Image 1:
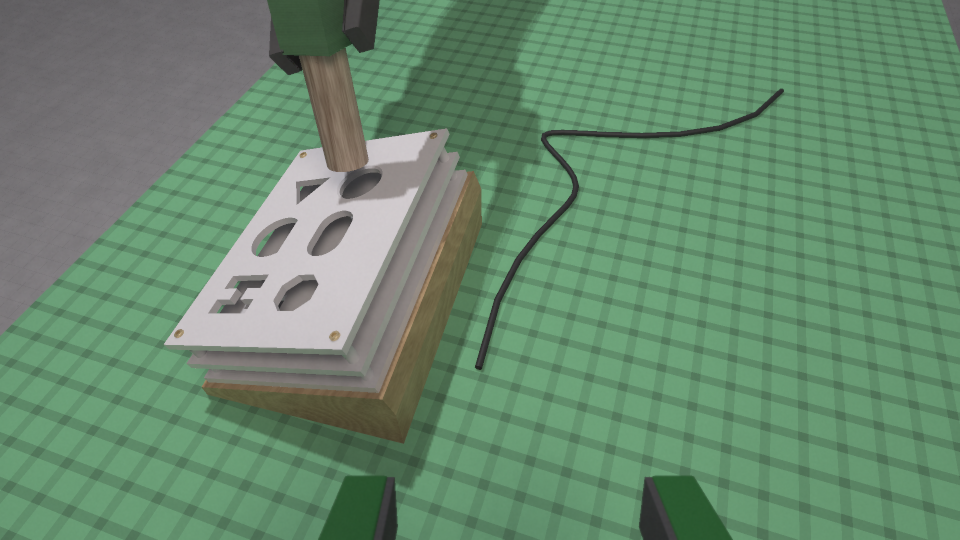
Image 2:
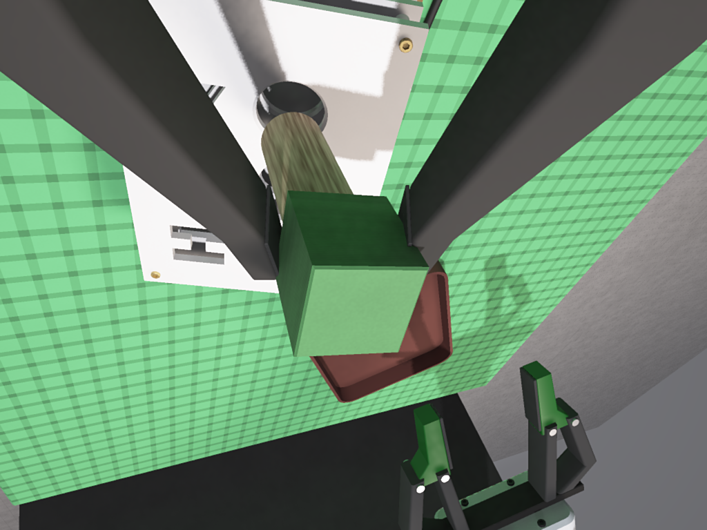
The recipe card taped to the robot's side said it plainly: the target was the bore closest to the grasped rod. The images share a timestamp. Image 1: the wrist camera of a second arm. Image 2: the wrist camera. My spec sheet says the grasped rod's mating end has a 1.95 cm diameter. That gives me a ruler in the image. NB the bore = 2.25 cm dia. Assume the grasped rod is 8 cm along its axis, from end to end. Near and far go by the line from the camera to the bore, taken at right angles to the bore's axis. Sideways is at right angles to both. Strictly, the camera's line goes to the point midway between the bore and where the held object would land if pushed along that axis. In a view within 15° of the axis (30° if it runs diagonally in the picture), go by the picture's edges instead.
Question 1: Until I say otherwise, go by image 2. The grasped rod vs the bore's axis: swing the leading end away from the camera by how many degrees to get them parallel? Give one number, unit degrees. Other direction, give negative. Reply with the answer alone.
-13.2

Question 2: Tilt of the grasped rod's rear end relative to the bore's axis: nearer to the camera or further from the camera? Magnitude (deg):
Nearer, 13.2 deg

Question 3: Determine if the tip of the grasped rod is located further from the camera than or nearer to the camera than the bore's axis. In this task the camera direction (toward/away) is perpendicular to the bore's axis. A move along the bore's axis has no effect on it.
Further

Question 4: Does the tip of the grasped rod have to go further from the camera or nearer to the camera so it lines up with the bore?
Nearer

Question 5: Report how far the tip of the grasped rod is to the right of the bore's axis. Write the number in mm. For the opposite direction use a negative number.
1.3

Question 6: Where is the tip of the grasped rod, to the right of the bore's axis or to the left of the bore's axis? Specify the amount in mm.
Right, 1.3 mm

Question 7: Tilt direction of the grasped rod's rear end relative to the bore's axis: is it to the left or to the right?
Right

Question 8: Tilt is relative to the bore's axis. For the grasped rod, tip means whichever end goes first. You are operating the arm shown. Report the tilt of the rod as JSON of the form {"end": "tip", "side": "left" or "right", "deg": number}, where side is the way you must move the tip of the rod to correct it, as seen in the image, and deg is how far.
{"end": "tip", "side": "right", "deg": 11.6}

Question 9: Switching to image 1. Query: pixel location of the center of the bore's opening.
[359, 181]

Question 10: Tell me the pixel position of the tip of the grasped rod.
[348, 162]

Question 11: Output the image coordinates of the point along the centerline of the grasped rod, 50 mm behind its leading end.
[322, 53]

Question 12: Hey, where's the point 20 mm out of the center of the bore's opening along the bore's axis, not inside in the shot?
[339, 148]

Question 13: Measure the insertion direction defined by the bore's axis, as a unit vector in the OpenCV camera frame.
[0.33, 0.66, 0.67]

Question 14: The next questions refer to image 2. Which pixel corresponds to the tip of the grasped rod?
[292, 142]

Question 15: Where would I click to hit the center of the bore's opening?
[290, 114]

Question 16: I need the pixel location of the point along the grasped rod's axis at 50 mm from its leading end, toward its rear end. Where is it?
[326, 229]

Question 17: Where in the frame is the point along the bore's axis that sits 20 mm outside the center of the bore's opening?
[286, 152]

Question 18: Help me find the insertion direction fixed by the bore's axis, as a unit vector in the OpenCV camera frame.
[-0.02, -0.76, 0.65]

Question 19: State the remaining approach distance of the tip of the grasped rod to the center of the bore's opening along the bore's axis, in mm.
12.7 mm

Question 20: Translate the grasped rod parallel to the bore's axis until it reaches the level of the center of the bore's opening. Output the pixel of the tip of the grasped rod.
[294, 118]

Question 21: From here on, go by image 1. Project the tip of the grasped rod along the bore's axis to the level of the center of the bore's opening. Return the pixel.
[360, 183]

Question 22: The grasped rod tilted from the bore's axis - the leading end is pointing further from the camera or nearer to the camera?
Nearer
